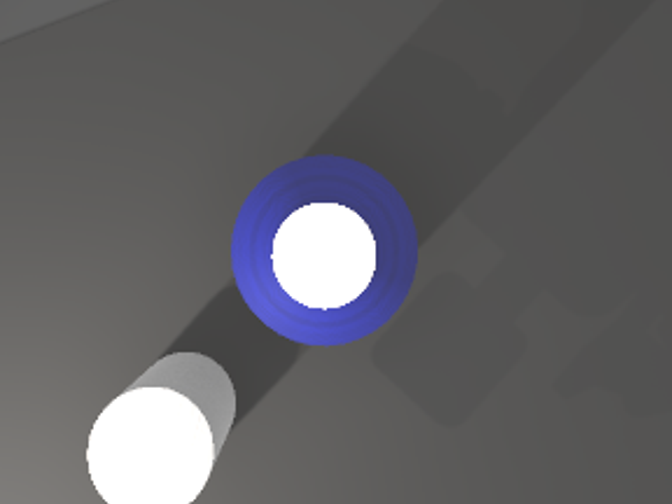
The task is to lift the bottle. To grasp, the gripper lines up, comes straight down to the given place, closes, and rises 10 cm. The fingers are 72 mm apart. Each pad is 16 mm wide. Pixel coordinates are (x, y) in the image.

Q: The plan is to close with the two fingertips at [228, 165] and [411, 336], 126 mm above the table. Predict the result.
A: It's held firmly, and lifts cleanly.
